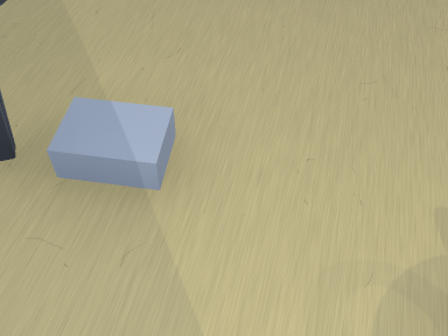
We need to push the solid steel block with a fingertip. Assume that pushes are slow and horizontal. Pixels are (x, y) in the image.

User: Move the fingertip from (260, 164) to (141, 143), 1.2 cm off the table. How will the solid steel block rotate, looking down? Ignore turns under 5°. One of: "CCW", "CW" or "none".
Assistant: none

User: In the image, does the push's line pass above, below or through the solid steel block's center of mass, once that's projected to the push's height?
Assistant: Through it

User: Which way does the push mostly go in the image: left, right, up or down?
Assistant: left
